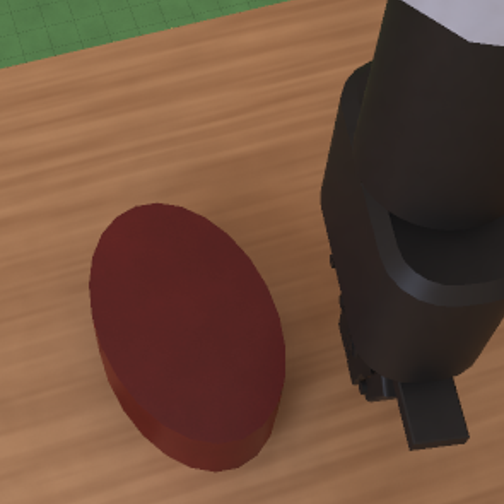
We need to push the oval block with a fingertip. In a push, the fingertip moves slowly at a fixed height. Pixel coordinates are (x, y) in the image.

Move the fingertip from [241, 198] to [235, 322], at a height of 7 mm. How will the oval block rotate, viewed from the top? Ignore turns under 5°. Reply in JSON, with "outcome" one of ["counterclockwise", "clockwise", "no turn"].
{"outcome": "clockwise"}

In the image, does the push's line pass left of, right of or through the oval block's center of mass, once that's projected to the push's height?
Right of it

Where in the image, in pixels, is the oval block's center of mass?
[185, 334]

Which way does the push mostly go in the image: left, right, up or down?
down
